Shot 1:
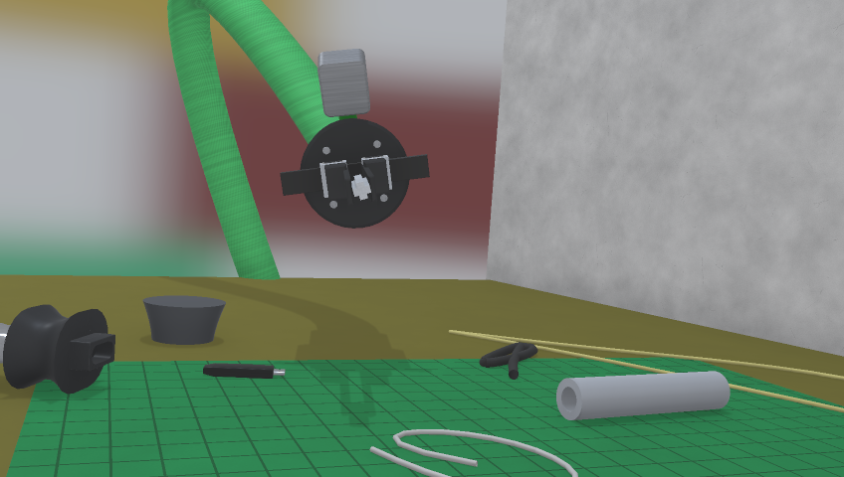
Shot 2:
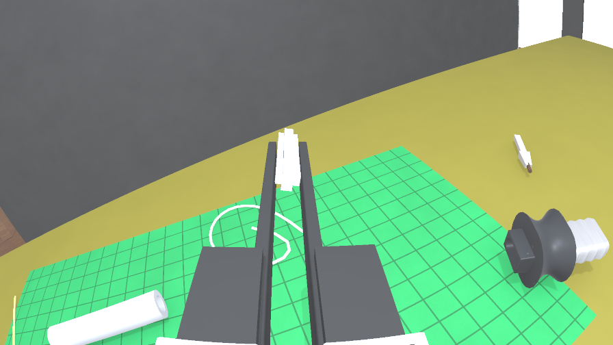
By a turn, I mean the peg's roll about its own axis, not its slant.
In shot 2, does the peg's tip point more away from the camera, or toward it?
Away
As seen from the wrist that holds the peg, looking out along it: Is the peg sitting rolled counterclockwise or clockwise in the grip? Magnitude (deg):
Clockwise, 8 degrees
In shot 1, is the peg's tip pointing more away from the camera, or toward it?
Toward
